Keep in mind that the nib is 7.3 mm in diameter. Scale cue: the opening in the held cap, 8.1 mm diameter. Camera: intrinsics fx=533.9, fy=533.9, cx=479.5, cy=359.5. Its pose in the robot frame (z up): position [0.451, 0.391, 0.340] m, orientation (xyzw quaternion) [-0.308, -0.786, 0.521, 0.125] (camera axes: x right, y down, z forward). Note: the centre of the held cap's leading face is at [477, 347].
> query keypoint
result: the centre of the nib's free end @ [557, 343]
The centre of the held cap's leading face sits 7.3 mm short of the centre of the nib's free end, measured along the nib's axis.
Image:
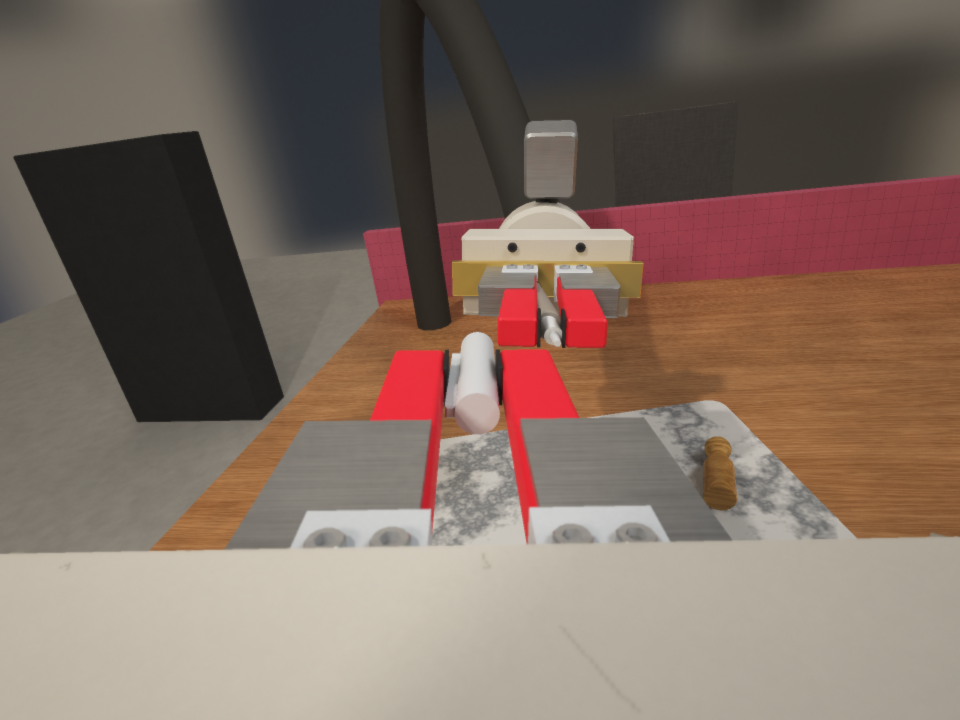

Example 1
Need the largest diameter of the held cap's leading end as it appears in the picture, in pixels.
32 px

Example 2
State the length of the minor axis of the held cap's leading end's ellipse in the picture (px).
31 px

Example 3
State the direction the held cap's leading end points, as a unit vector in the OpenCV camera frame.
[0.00, -0.32, 0.95]

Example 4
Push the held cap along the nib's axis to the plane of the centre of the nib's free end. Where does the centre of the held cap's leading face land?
[476, 340]

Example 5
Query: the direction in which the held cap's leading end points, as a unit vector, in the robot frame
[-0.60, -0.79, -0.12]

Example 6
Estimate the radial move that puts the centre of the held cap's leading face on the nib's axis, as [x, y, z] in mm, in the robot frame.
[-21.2, 15.9, -4.7]

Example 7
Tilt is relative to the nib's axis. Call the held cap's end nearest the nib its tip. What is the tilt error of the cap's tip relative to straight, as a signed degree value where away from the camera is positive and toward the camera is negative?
+2°

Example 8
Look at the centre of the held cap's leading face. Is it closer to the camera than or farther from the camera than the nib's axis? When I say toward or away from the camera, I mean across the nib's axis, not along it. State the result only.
Closer

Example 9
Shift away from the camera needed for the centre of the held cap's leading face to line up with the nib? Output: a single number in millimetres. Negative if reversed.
9.3

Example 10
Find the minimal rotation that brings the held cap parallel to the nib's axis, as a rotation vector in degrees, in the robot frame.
[-1, 1, 1]

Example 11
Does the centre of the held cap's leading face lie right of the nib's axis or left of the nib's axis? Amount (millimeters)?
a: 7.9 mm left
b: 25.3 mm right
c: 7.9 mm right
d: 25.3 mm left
d

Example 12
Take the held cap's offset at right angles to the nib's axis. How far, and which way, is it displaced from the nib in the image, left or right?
25.3 mm left
